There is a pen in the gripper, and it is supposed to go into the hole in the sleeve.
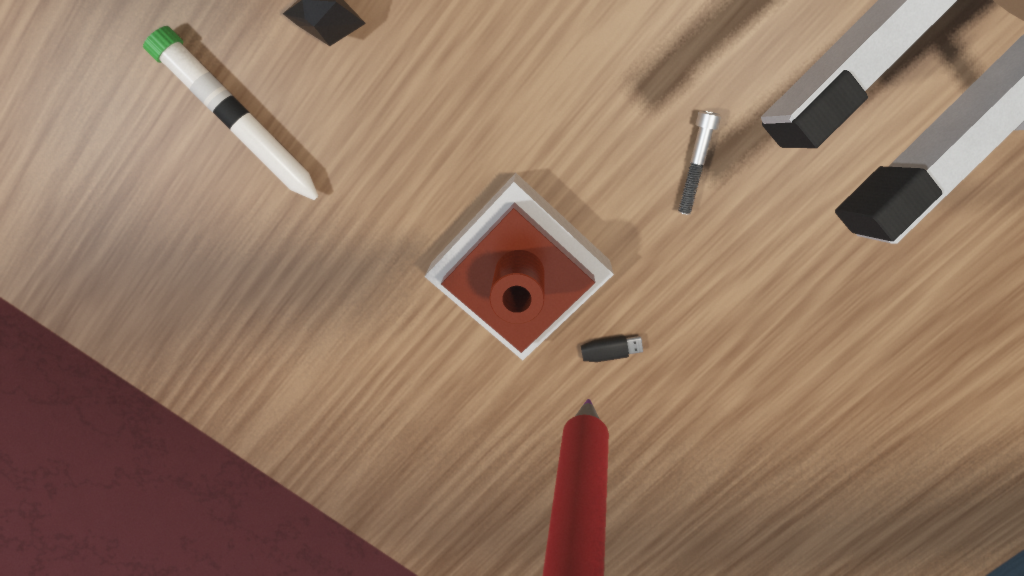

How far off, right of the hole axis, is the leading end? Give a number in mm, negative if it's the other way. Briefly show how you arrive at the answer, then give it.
Leading end at (588, 400), hole at (516, 299)
Gap along the axis ≈ 86.9 mm
Pushed straight in, it lands at (574, 278)
Its miss has a component of 57.6 px right
Scale that way ≈ 2.72 px/mm
Offset = 57.6 / 2.72 = 21.2 mm
Answer: +21.2
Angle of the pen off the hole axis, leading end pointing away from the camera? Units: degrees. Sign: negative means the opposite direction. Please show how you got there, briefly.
If it were straight, the pen would be seen about 31° from end-on
It's seen about 32° from end-on
Its tail end leans 32 - 31 = 1° away from the camera, so its leading end points toward the camera
Answer: -1
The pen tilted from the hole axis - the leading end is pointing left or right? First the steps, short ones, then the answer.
Leading end at (588, 400)
50 mm back along its center line: (575, 553)
If it were straight, that would be at (605, 547)
The difference has a component of 29.9 px left
At about 5.71 px/mm, that's 29.9 / 5.71 = 5.2 mm
Its tail end leans asin(5.2 / 50) = 6° that way, so its leading end points right
Answer: Right
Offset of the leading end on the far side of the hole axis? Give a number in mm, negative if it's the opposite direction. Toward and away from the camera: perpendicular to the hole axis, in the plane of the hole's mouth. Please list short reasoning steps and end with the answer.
Leading end at (588, 400), hole at (516, 299)
Gap along the axis ≈ 86.9 mm
Pushed straight in, it lands at (574, 278)
Its miss has a component of 21.1 px toward the camera
Scale that way ≈ 2.54 px/mm
Offset = 21.1 / 2.54 = 8.3 mm
Answer: -8.3
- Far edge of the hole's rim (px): (517, 312)
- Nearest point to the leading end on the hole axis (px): (502, 429)
